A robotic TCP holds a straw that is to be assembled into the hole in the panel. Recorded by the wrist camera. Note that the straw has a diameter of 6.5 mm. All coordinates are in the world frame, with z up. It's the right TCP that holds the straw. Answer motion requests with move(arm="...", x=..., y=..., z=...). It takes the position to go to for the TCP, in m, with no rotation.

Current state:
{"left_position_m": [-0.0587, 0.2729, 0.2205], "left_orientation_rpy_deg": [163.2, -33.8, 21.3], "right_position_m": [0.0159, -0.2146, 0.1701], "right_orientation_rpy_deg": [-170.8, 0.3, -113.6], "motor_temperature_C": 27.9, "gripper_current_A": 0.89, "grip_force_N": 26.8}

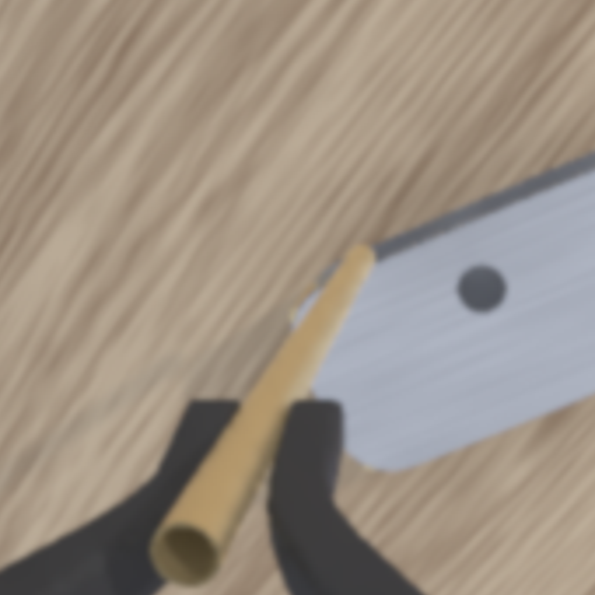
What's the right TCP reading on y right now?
-0.2146
